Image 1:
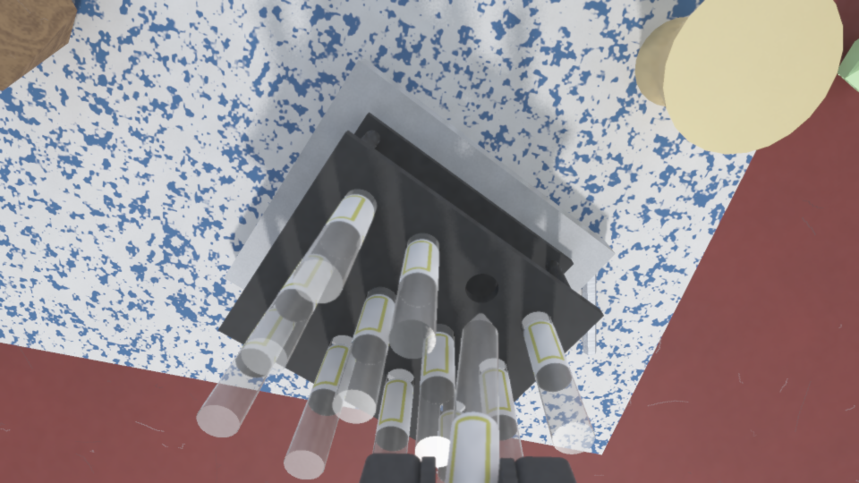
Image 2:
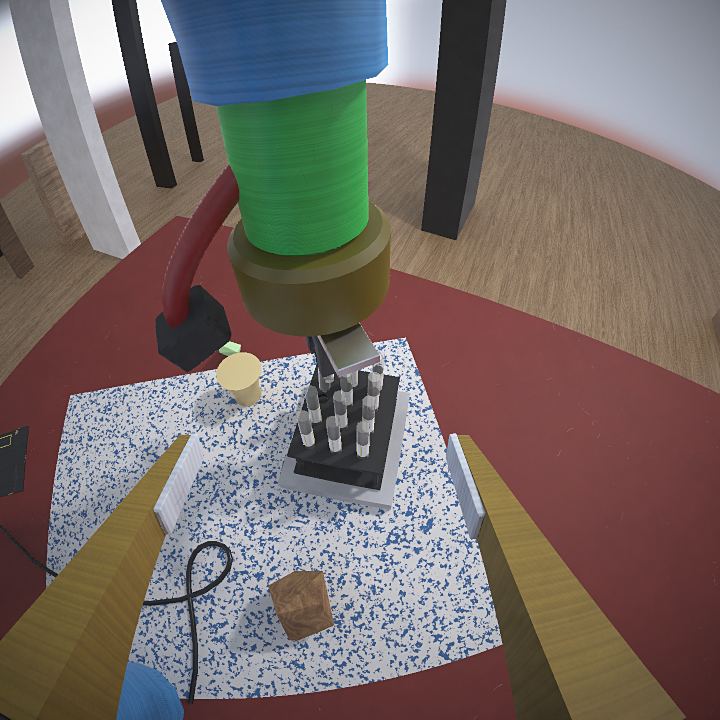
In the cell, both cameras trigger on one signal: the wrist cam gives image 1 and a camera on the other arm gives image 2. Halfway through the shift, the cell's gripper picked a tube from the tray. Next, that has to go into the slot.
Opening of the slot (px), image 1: (482, 288)
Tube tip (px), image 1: (480, 316)
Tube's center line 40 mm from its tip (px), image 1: (474, 438)
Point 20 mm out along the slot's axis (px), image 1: (487, 328)
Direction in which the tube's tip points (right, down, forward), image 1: [0.11, -0.41, 0.91]
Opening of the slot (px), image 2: (322, 398)
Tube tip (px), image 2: (324, 391)
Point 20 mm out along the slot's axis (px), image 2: (320, 384)
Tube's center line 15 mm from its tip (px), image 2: (324, 381)
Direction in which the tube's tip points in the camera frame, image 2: [-0.06, 0.55, 0.83]
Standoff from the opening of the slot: 11 mm
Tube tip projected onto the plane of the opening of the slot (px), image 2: (325, 398)
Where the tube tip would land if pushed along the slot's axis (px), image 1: (478, 296)
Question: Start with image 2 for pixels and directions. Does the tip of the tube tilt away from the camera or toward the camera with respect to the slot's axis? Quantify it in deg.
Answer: Away, 5°
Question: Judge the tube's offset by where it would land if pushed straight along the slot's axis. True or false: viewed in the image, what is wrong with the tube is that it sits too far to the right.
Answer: True
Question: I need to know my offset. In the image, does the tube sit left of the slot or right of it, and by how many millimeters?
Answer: Right of it, 3 mm
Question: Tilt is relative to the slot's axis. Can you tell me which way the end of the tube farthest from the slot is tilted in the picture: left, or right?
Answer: Right
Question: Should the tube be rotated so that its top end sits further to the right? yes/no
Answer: no
